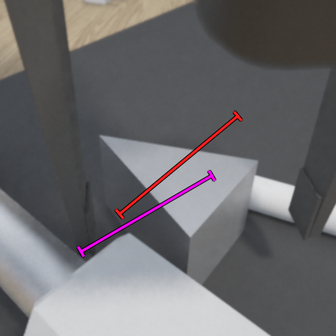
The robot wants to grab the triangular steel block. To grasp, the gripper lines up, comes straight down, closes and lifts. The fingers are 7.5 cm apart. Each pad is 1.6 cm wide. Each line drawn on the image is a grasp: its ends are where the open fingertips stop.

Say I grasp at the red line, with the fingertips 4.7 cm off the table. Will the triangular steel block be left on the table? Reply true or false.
true
